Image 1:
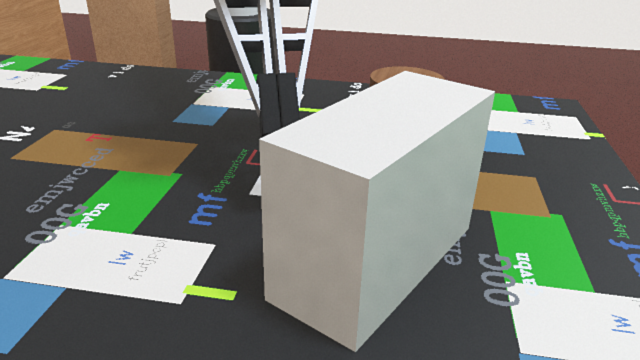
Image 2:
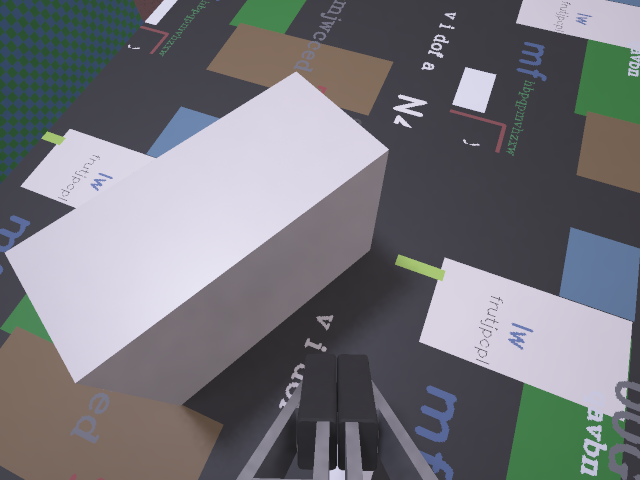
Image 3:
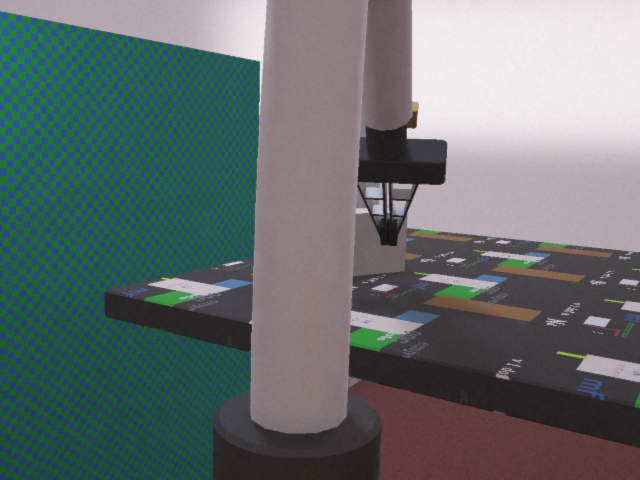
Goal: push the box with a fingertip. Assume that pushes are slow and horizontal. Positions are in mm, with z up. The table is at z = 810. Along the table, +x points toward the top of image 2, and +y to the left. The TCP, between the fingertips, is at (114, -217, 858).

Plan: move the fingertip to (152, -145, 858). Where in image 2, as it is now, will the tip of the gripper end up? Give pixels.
(136, 267)

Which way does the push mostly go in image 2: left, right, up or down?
left

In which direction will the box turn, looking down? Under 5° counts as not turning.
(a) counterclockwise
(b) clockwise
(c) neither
b
